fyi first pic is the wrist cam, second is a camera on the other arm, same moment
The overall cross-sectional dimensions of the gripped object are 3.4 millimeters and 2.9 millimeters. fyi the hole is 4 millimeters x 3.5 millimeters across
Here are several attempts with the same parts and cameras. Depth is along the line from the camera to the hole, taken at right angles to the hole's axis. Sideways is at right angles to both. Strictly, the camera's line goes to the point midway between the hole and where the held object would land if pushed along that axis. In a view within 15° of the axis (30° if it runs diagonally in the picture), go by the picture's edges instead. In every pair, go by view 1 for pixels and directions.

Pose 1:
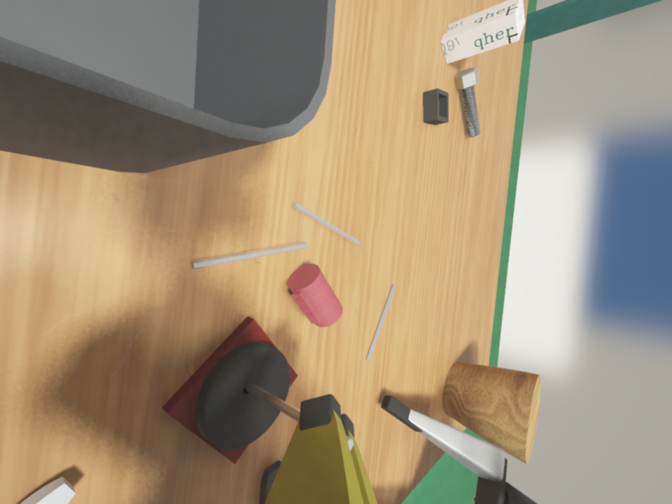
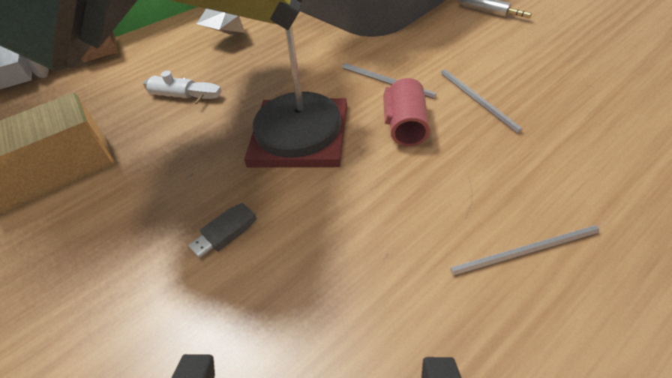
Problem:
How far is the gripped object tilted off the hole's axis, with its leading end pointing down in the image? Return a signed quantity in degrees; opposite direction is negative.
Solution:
1.3
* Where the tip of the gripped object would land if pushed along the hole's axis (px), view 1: (248, 386)

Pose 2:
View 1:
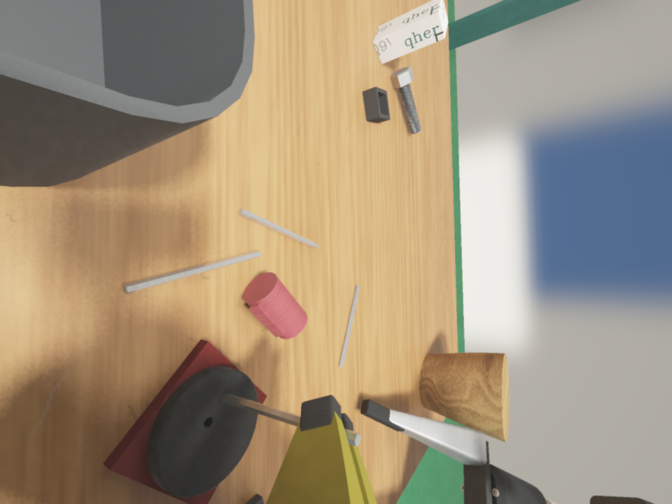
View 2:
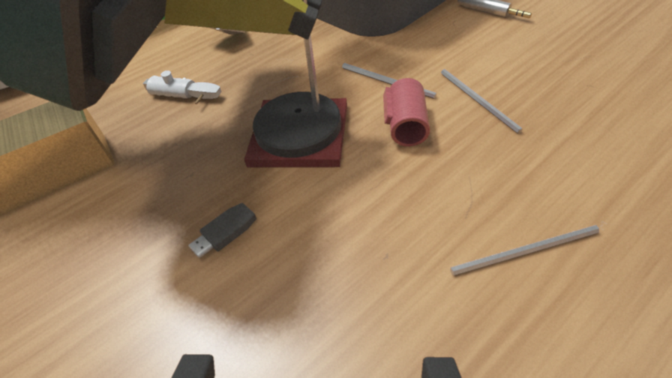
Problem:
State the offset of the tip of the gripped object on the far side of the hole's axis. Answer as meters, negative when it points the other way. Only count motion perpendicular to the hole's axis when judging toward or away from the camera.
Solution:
0.002
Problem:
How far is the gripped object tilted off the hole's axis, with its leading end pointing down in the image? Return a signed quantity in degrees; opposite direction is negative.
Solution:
1.3
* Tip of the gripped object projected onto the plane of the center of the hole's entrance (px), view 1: (224, 397)

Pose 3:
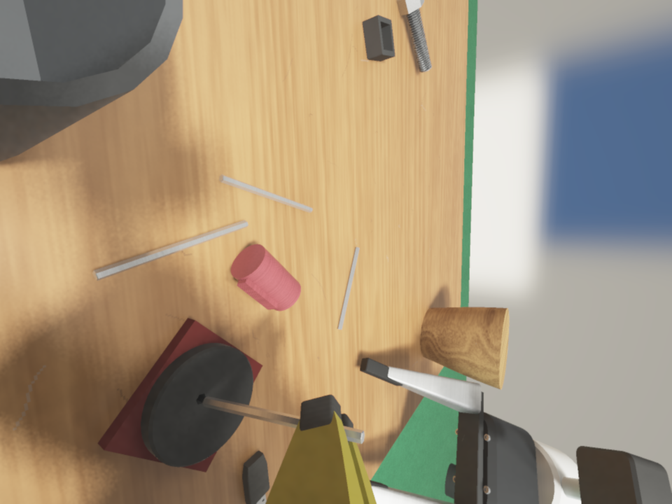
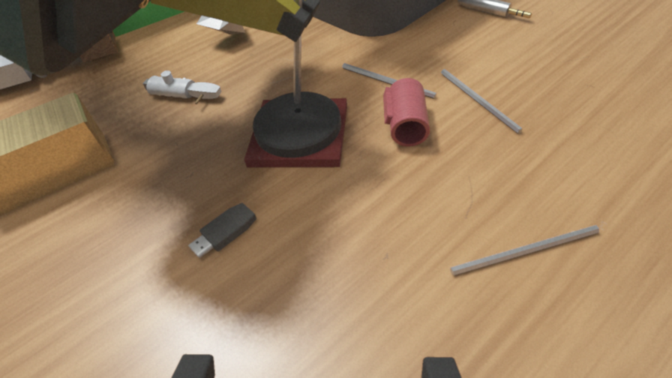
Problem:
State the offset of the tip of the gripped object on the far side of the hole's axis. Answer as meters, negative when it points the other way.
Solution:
-0.001
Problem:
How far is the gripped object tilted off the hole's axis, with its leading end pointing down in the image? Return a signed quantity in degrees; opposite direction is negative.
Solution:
11.0
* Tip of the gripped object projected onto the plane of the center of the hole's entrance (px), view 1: (198, 397)

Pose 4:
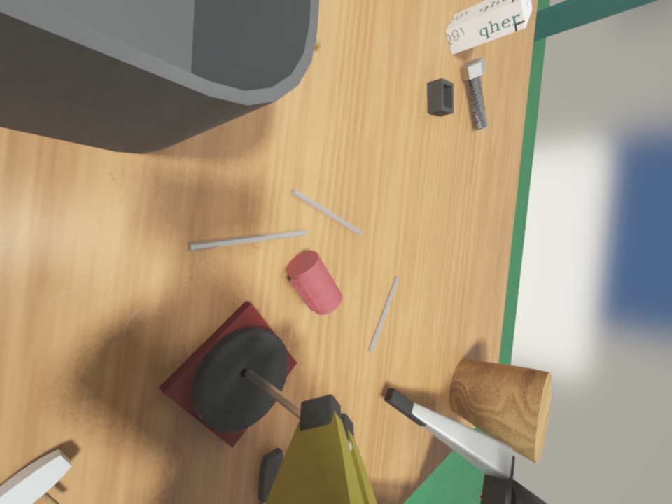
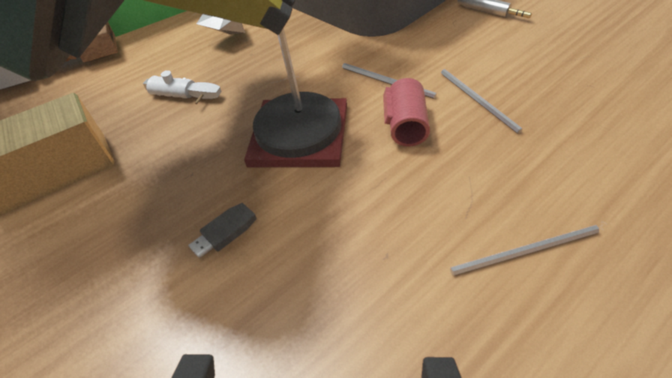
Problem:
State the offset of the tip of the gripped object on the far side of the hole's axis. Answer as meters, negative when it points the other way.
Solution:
0.001
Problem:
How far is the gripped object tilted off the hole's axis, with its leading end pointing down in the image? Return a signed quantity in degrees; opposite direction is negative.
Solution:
-2.3
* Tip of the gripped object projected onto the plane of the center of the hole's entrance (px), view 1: (246, 372)

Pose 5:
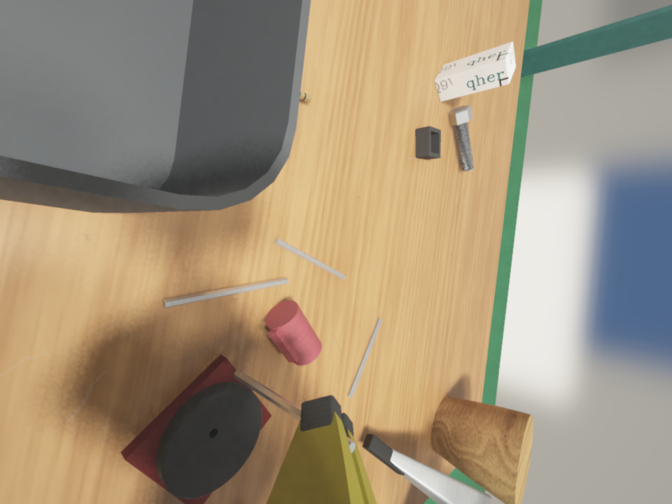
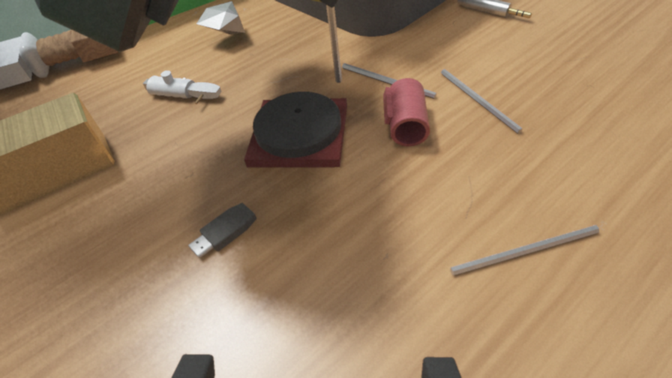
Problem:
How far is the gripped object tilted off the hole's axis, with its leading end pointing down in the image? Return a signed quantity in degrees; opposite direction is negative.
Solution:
-0.2
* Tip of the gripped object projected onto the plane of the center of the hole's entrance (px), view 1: (230, 369)
